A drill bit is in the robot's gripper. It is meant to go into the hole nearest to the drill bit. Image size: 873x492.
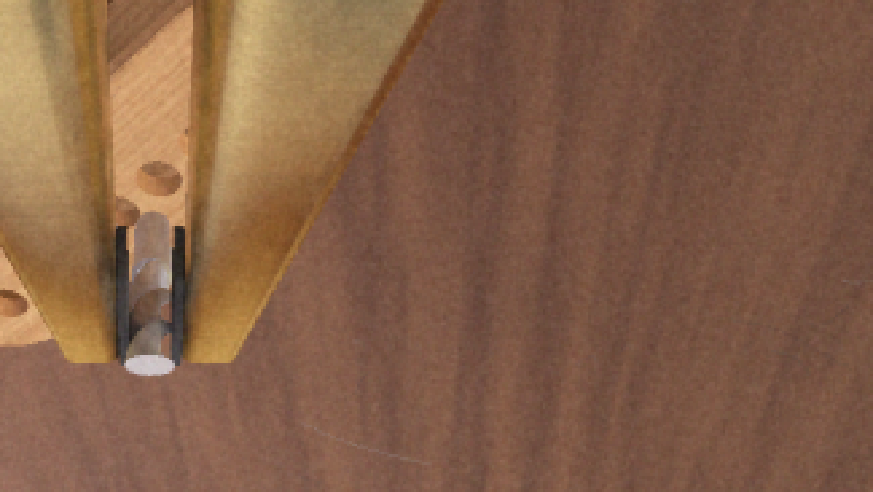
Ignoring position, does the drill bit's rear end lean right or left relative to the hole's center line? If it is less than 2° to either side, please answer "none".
none
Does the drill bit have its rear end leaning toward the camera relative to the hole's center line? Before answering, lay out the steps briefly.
If it were straight, the drill bit would be seen about 46° from end-on
It's seen about 13° from end-on
Its rear end leans 46 - 13 = 33° toward the camera, so its leading end points away from the camera
Answer: Yes
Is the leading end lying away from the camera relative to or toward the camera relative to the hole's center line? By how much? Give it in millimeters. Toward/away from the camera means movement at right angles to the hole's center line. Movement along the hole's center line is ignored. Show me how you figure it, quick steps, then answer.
Leading end at [152, 228], hole at [158, 179]
Gap along the axis ≈ 8.1 mm
Pushed straight in, it lands at [157, 190]
Its miss has a component of 11.5 px away from the camera
Scale that way ≈ 4.67 px/mm
Offset = 11.5 / 4.67 = 2.5 mm
Answer: Away, 2.5 mm
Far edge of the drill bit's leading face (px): [151, 242]
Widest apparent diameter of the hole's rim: 47 px
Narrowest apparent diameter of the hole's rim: 34 px
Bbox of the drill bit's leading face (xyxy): [138, 214, 167, 242]
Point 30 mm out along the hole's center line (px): [141, 327]
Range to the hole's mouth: 21.7 cm
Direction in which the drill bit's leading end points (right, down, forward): [0.01, -0.40, 0.92]
